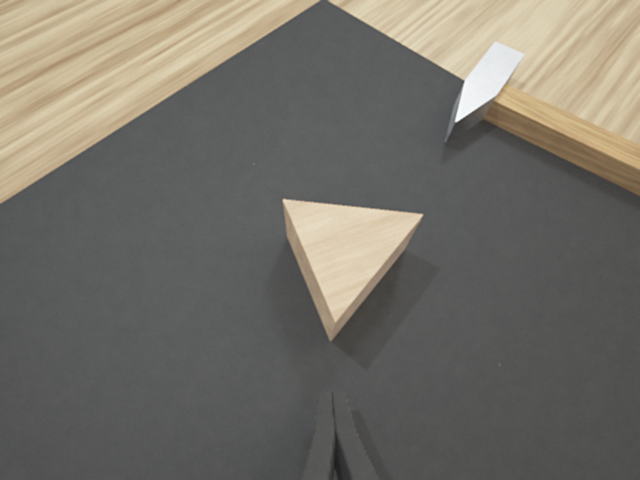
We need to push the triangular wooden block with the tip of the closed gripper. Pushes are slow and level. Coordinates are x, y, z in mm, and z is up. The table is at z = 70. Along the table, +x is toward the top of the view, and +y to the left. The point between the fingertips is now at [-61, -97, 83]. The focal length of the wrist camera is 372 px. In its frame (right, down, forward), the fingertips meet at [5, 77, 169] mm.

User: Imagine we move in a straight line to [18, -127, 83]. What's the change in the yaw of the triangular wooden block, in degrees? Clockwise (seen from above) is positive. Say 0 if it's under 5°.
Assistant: -11

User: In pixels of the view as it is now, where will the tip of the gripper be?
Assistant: [384, 251]

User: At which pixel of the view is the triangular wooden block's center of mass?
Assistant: [343, 258]

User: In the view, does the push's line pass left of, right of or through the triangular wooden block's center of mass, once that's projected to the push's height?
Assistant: Right of it

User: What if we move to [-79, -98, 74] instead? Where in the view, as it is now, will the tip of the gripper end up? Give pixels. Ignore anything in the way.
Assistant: [331, 455]
